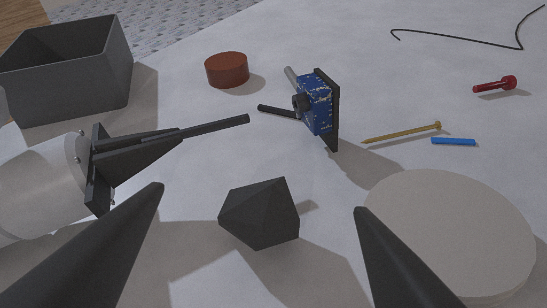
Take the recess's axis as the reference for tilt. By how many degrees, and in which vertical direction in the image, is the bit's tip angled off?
2° down
